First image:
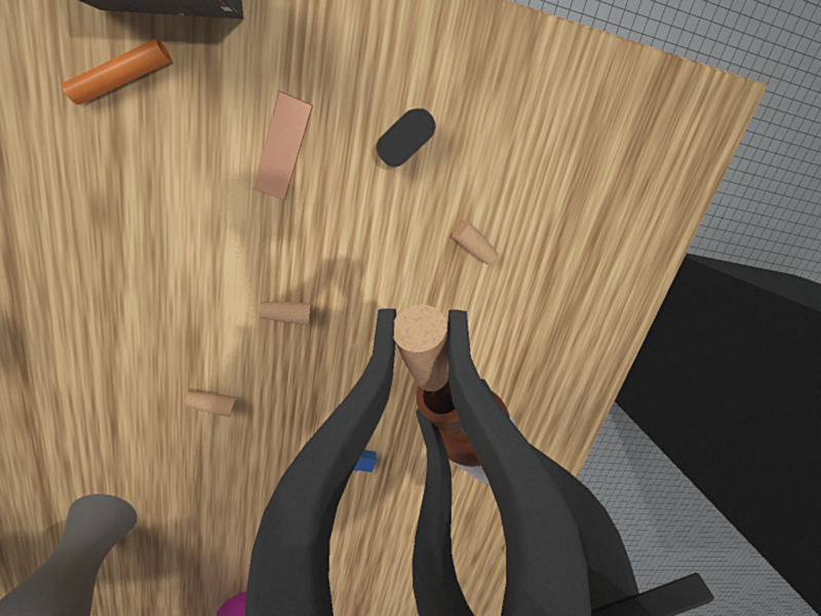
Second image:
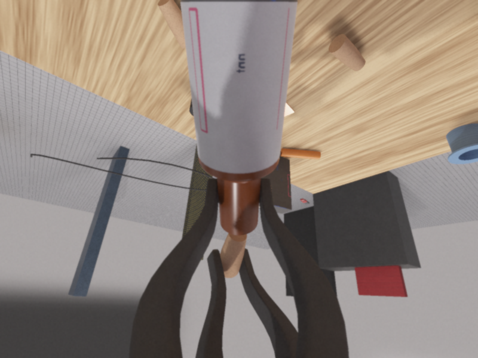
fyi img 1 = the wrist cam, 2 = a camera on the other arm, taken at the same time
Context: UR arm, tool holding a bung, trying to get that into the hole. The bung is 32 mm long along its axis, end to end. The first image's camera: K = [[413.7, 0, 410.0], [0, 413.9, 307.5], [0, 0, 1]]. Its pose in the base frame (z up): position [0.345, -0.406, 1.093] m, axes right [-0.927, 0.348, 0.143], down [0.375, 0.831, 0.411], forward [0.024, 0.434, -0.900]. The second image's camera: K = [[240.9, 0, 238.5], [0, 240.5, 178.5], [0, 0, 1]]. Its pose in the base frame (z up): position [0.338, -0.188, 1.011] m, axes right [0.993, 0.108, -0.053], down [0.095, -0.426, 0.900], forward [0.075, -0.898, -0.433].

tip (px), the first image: (431,375)
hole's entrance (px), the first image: (442,393)
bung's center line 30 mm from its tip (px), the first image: (419,330)
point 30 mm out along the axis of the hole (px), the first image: (413,360)
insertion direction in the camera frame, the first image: [0.35, 0.49, 0.80]
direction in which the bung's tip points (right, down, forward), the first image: [0.15, 0.55, 0.82]
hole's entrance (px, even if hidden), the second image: (239,220)
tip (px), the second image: (237,234)
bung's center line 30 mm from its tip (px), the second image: (228,266)
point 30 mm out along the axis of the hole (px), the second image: (239,255)
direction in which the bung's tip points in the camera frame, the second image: [0.21, -0.81, -0.55]
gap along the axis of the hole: 13 mm
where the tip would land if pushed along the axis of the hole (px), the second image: (237,218)
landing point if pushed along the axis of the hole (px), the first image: (442,388)

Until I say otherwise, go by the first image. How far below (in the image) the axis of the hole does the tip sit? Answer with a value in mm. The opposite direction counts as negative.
-2

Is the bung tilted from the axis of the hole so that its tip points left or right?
left

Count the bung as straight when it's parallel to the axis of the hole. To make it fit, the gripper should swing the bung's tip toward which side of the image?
Right

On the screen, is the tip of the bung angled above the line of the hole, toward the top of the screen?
No

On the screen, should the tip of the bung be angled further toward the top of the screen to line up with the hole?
Yes

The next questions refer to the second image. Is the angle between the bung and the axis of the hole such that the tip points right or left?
right
